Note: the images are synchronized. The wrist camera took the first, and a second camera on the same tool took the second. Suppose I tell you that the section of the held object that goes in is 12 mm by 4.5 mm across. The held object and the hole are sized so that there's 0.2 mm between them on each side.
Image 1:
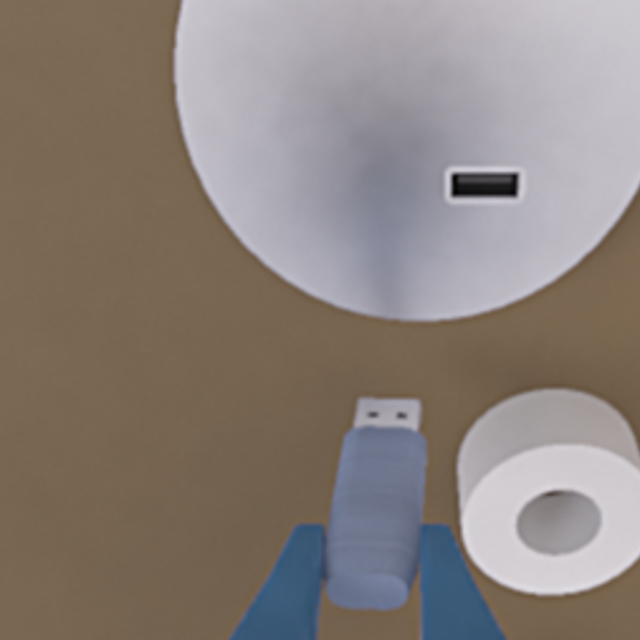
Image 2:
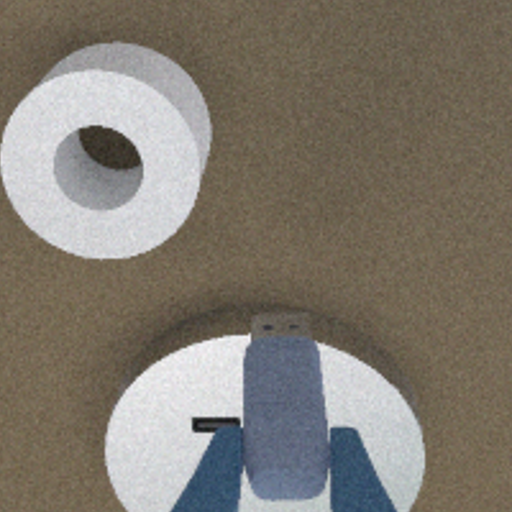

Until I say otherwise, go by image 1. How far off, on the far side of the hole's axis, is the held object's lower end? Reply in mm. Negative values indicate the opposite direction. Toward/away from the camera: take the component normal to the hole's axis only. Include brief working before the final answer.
Image 1: leading end at (389, 408), hole at (485, 185)
Image 2: leading end at (280, 322), hole at (216, 425)
Let g be the gap along the axis, d the offset away from image 1's camera, and s the offset to the right in image 1
s ≈ -20.2 mm
In image 1 it looks 36.4 mm out along the axis: 0.35 g + 0.92 d + 0.15 s = 36.4
In image 2 it looks -23.3 mm out along the axis: 0.64 g - 0.75 d + 0.19 s = -23.3
Solving: g = 13.7 mm, d = 37.6 mm
So: 37.6

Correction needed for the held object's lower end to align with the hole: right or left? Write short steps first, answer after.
Leading end at (389, 408), hole at (485, 185)
Gap along the axis ≈ 13.5 mm
Pushed straight in, it lands at (390, 372)
Its miss has a component of 105.6 px left
Scale that way ≈ 5.23 px/mm
Offset = 105.6 / 5.23 = 20.2 mm
So: right
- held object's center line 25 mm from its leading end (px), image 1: (379, 488)
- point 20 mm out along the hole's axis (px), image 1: (493, 228)
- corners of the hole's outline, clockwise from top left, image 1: (450, 171), (520, 171), (518, 198), (450, 198)
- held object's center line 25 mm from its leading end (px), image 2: (283, 392)
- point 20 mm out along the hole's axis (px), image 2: (209, 479)
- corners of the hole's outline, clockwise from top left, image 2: (191, 417), (240, 417), (241, 432), (192, 432)
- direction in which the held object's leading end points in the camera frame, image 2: [-0.06, -0.58, 0.81]
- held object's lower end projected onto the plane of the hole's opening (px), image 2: (282, 289)

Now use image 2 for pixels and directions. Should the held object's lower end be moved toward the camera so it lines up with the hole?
no

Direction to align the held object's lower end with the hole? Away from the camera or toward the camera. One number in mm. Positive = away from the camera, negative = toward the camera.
40.8
